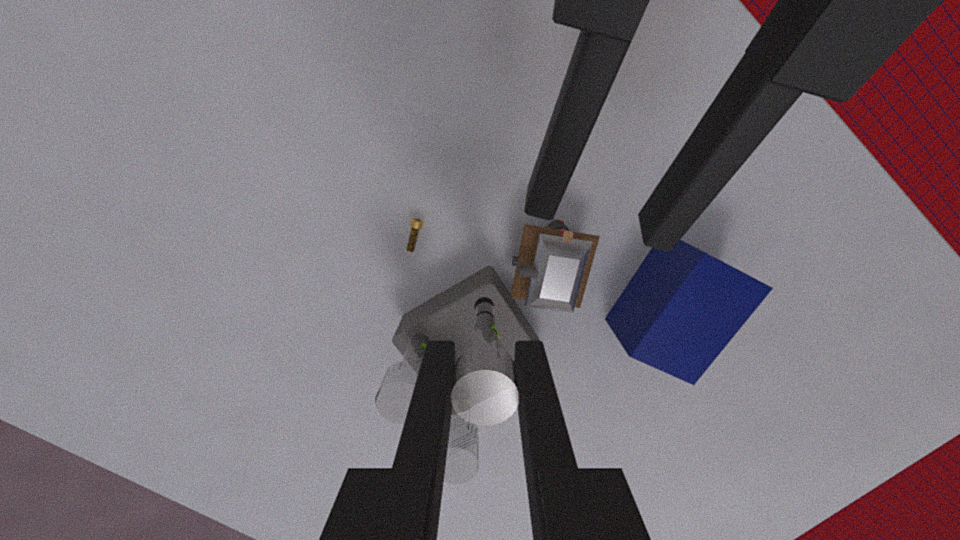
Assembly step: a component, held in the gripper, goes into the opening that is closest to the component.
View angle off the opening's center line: 26°
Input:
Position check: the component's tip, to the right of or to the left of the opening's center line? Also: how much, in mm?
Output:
0 mm
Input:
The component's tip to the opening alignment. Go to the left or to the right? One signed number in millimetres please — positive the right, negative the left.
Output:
0
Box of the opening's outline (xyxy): [474, 297, 494, 314]
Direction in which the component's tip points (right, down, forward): [0.00, -0.34, 0.94]
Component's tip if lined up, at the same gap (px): [484, 319]
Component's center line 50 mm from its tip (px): [484, 356]
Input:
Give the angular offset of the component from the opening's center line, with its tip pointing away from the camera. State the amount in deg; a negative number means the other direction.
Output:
0
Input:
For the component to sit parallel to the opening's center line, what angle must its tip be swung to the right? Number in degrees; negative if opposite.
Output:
0
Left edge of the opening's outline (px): [474, 306]
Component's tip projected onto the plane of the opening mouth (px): [484, 298]
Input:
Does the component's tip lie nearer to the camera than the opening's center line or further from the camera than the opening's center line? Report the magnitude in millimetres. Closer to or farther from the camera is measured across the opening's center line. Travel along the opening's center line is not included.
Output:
Nearer, 6 mm
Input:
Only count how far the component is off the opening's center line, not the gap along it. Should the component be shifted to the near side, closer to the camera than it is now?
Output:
No
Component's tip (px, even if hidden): [484, 310]
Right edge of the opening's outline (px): [494, 306]
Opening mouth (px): [484, 306]
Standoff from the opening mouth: 18 mm
